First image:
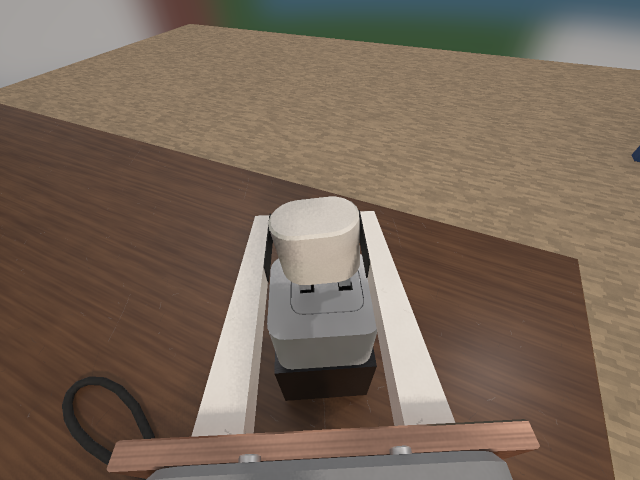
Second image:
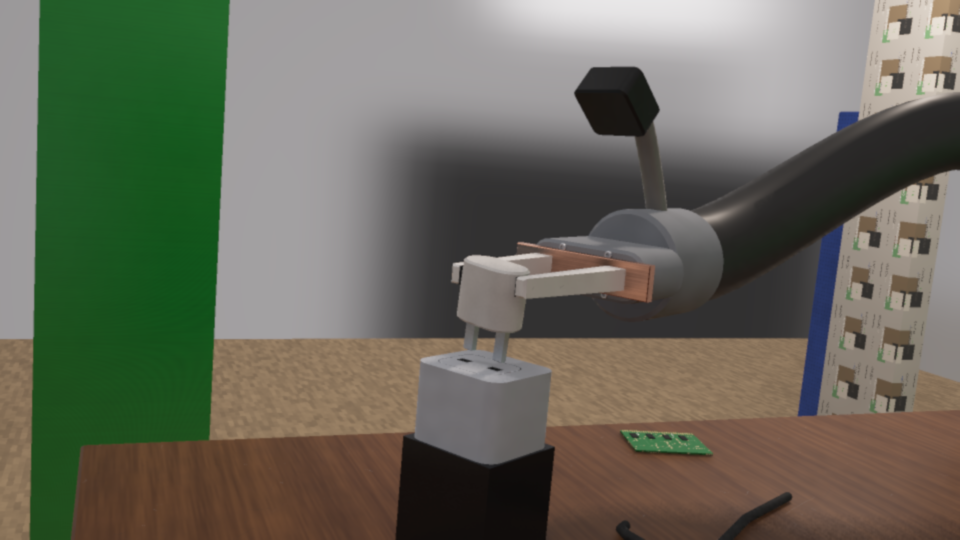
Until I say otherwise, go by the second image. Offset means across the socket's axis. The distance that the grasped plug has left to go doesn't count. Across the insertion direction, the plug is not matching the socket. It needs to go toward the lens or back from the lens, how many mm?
Toward the lens, 1.1 mm.

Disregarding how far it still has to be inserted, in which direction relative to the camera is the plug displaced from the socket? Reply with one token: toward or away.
away

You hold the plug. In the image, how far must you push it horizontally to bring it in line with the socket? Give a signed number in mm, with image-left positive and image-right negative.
+2.0 mm

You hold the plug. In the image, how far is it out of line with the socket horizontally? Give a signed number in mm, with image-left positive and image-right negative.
-2.0 mm

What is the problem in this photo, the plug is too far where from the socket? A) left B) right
B

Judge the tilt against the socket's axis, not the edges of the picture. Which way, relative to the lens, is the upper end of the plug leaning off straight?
Toward the lens

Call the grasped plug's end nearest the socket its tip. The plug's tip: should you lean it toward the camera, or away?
toward

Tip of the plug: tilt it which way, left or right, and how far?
3° to the right
